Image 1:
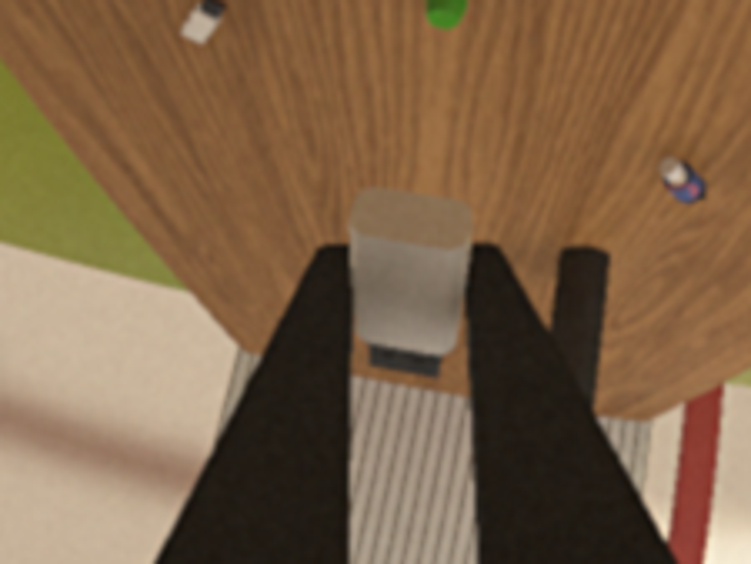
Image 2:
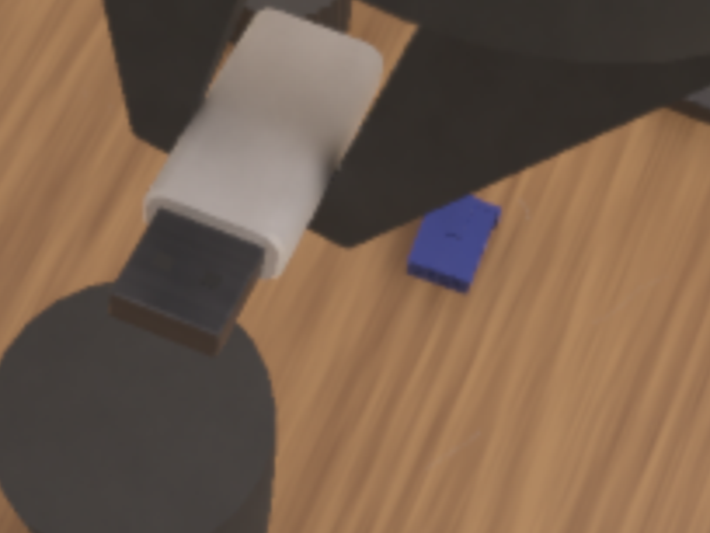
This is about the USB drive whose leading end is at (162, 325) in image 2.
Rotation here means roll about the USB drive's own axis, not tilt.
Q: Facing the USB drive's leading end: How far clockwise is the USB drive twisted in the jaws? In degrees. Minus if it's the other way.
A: -12.3

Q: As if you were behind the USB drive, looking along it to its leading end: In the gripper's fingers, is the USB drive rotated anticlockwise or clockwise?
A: Clockwise
